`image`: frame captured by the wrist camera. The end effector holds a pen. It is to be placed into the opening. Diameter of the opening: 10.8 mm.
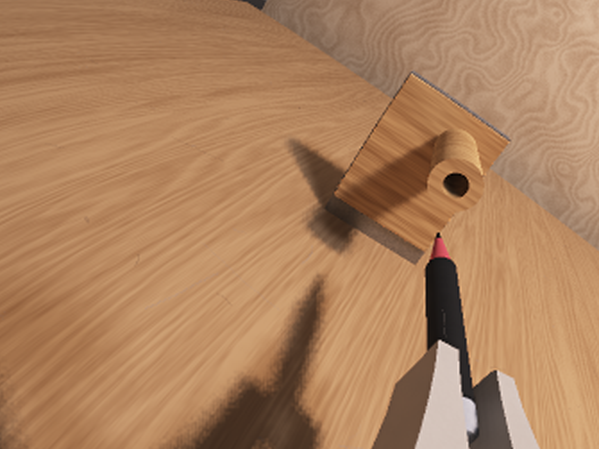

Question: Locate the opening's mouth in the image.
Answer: (455, 185)

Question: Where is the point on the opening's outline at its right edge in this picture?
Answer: (469, 186)

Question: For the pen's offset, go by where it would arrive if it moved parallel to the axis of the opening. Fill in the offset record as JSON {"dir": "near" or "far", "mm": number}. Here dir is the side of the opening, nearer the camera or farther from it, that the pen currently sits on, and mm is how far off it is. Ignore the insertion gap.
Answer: {"dir": "far", "mm": 11.7}

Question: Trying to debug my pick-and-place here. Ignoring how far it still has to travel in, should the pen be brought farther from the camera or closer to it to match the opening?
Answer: Closer

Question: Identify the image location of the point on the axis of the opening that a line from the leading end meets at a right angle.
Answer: (456, 204)

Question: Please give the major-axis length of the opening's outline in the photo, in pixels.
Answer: 27 px

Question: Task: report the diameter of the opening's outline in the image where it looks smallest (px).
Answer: 25 px

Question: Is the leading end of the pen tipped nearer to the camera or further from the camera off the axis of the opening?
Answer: Nearer

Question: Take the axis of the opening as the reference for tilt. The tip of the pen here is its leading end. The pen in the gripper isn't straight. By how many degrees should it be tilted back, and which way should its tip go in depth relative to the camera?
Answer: 2.8°, tip away from the camera

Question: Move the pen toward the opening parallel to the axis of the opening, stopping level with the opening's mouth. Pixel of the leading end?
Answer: (439, 211)

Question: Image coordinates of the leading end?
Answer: (438, 233)

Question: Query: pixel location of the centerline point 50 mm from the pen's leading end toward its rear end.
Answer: (445, 324)

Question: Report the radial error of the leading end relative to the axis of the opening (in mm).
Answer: 13.1 mm
